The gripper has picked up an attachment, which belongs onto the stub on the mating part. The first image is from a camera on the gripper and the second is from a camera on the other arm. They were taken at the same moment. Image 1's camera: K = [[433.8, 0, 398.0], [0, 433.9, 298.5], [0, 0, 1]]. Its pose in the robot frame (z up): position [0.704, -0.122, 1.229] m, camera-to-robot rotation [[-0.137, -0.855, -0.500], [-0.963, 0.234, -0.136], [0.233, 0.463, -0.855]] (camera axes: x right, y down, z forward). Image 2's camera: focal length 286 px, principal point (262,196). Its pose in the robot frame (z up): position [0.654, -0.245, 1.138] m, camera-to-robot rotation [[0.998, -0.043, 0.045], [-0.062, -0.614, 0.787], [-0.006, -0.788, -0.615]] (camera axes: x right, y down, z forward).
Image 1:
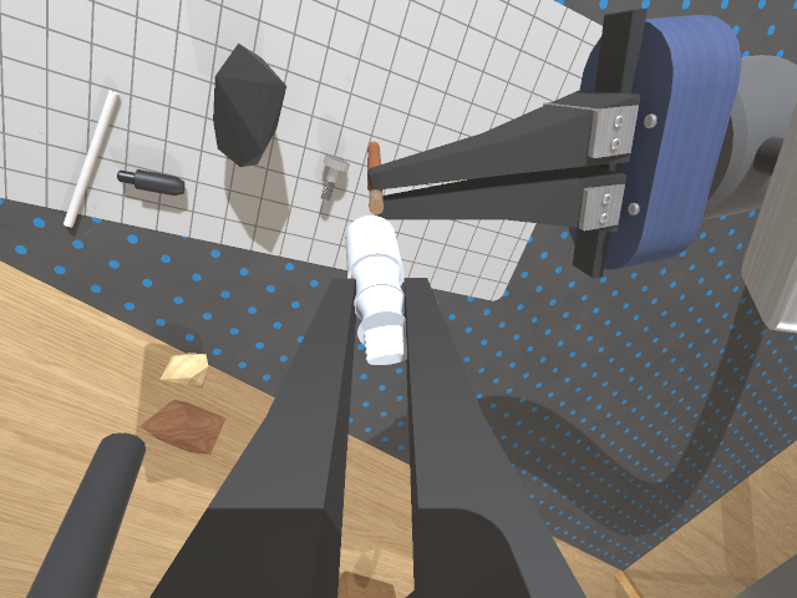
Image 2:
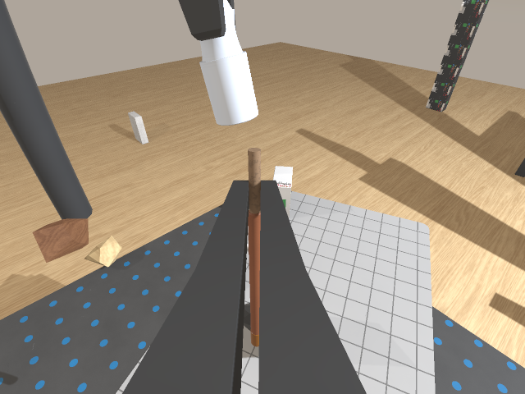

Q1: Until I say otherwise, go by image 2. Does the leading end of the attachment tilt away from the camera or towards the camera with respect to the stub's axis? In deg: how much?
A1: 3 deg away
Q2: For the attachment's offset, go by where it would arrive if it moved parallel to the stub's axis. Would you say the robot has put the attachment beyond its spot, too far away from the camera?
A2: Yes
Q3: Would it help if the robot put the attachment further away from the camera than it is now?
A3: No
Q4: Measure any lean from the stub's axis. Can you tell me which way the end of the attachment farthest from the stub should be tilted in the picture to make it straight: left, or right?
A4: Right
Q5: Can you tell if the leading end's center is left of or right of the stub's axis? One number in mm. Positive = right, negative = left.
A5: -6
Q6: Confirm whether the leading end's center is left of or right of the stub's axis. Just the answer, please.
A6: left
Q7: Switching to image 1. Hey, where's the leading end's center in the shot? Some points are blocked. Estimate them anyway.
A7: (370,237)
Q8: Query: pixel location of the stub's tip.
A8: (376,207)
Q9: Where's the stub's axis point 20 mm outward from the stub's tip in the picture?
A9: (377,226)
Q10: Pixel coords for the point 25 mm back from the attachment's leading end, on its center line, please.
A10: (377,282)
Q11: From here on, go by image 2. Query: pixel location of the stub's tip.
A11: (254,149)
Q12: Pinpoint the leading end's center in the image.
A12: (237,118)
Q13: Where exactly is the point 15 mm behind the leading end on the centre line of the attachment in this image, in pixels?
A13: (227,78)
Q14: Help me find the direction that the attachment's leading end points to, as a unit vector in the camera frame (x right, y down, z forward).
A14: [0.19, 0.84, 0.51]
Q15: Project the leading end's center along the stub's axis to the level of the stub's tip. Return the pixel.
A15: (238,147)
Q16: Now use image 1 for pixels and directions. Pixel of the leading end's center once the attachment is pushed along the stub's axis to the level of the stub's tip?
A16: (370,225)
